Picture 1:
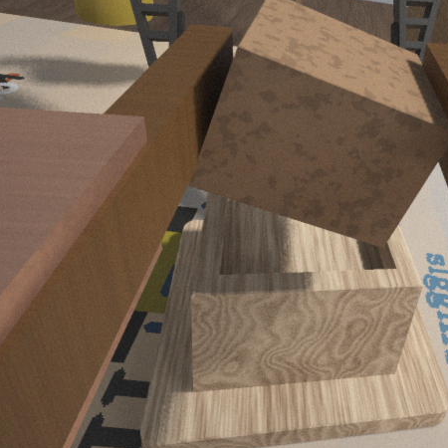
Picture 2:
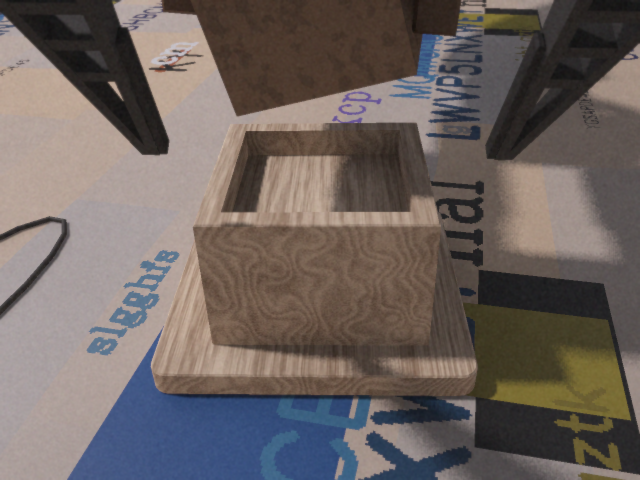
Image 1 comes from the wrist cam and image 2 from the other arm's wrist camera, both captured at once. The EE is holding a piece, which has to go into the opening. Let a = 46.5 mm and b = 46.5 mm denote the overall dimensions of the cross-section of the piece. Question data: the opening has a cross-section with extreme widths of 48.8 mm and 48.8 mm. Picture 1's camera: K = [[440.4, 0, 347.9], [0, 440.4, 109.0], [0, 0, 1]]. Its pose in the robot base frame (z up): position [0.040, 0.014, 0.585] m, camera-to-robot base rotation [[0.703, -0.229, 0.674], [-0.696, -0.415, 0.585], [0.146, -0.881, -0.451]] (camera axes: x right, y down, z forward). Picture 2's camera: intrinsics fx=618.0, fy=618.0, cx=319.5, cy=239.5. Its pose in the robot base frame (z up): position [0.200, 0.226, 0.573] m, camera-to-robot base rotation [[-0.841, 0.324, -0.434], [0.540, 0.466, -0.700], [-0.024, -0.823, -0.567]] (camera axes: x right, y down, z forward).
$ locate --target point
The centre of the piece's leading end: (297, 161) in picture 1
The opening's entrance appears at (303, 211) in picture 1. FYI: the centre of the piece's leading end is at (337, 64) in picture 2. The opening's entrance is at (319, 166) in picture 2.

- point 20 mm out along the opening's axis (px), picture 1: (310, 159)
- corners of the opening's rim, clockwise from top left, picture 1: (229, 165), (362, 168), (396, 268), (218, 274)
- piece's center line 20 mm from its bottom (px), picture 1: (326, 100)
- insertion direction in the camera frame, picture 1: [-0.15, 0.88, 0.45]
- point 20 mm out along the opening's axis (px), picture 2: (318, 99)
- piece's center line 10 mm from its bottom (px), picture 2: (326, 28)
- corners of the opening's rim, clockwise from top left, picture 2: (245, 131), (399, 129), (414, 211), (220, 212)
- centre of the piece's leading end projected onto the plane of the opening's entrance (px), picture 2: (338, 151)
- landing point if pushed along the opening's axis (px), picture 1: (289, 233)
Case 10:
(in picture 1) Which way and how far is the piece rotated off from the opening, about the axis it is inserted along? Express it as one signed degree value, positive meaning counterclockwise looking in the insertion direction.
-8°
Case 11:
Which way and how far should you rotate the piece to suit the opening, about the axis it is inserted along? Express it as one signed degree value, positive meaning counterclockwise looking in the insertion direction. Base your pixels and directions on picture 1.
+8°
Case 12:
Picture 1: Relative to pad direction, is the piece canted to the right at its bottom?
no
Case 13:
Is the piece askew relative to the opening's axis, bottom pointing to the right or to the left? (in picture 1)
left
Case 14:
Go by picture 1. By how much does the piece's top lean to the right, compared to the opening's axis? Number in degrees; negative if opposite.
+16
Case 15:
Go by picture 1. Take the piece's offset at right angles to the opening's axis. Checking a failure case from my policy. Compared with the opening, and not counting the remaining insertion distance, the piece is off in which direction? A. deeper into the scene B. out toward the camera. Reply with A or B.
B
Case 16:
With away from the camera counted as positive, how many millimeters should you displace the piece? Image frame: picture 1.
10.5 mm
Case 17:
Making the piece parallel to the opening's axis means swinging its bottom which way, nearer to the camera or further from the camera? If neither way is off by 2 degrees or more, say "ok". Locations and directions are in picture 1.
ok
